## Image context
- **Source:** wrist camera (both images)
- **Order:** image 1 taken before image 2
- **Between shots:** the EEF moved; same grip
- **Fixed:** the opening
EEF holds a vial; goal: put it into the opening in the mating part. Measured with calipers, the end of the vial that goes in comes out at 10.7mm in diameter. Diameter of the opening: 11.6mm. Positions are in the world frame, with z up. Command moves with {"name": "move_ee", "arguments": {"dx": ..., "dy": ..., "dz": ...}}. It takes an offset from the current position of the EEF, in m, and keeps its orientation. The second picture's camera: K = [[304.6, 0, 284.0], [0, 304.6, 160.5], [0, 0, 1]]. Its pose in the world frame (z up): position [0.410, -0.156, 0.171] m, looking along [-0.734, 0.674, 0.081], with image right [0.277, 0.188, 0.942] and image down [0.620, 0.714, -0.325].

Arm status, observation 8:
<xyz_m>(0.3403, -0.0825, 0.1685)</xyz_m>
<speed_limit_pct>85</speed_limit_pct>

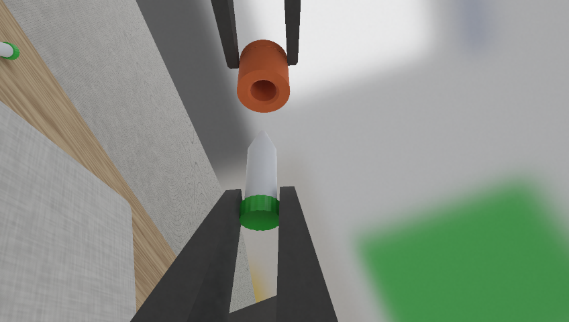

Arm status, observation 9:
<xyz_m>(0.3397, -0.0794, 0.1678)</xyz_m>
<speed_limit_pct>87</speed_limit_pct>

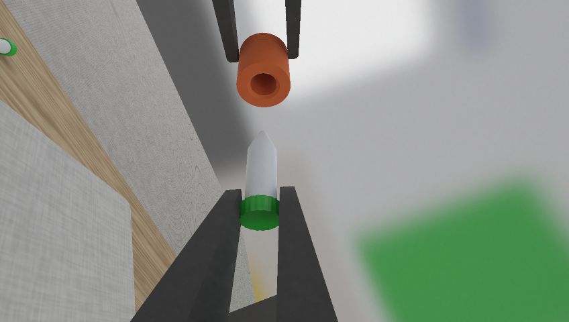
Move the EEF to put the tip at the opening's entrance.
{"name": "move_ee", "arguments": {"dx": -0.0212, "dy": -0.0076, "dz": 0.0074}}

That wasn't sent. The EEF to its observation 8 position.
{"name": "move_ee", "arguments": {"dx": 0.0006, "dy": -0.0031, "dz": 0.0007}}

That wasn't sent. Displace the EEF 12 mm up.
{"name": "move_ee", "arguments": {"dx": 0.0000, "dy": 0.0000, "dz": 0.0120}}
